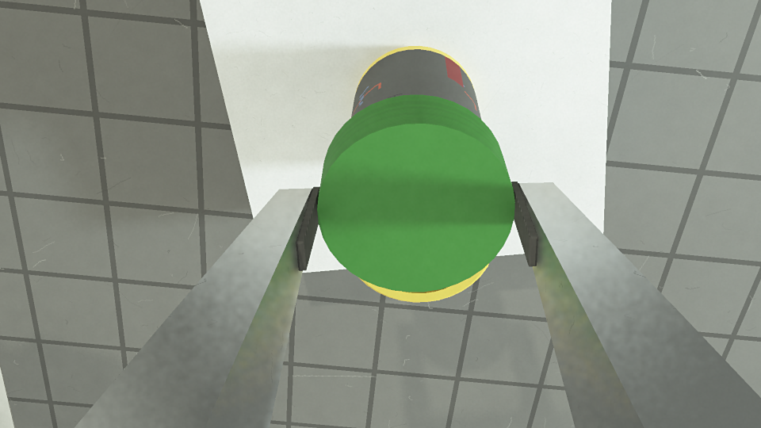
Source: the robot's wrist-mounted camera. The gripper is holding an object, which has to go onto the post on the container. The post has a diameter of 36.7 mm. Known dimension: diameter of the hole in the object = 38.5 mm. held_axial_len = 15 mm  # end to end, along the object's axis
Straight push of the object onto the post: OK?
Not yet. Move the object 0.9 mm right and 17.5 mm away from the camera. Then push it straight on.
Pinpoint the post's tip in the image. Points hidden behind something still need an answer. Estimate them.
x=419, y=242
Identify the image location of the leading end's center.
x=413, y=179
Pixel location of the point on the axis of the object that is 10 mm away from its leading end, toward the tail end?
x=415, y=201
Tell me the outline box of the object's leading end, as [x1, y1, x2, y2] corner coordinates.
[322, 94, 504, 253]
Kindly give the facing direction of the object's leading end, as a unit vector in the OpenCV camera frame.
[0.01, -0.52, 0.85]
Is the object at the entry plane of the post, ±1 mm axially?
yes
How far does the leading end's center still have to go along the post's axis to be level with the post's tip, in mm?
0.9 mm
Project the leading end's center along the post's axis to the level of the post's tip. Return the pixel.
x=413, y=177
